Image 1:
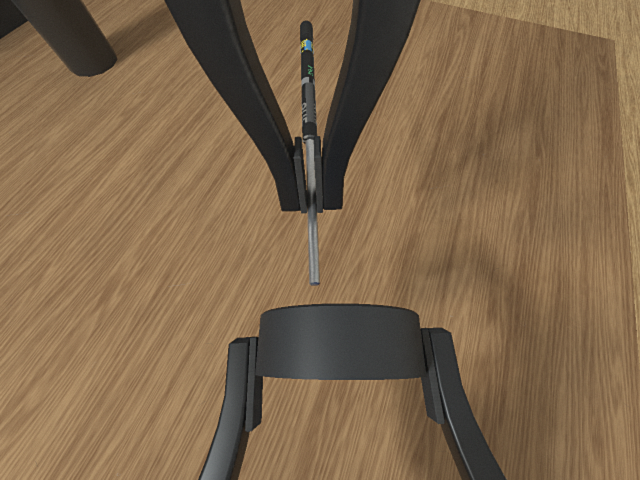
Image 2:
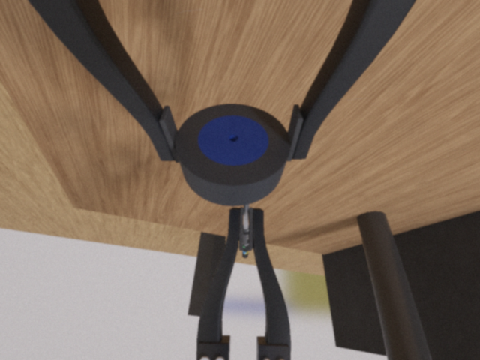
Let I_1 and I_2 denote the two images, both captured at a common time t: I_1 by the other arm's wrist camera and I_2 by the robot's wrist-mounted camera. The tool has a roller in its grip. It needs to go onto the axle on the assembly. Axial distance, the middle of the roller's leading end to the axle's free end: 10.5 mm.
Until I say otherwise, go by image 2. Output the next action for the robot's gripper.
Tilt the roller's back end 3° left, pivoting on its leading end. Shift the roller 0.80 cm right and 0.74 cm towards the camera. Then slide it straight on.
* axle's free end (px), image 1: [314, 285]
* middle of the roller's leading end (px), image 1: [338, 316]
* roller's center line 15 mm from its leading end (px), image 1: [339, 360]
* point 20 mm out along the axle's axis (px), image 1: [316, 343]
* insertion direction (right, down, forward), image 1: [-0.04, -0.92, 0.39]
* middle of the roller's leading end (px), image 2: [233, 162]
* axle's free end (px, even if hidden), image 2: [247, 183]
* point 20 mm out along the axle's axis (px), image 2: [247, 161]
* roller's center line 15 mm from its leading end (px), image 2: [233, 144]
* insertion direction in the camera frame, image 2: [0.00, 0.58, 0.81]
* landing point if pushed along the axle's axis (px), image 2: [233, 173]
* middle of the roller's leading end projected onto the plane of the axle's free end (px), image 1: [336, 288]
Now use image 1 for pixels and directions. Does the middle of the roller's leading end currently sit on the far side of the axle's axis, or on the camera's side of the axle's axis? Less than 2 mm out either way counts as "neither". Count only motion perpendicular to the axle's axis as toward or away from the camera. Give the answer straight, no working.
far side
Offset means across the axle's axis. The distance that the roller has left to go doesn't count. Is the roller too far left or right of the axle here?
right
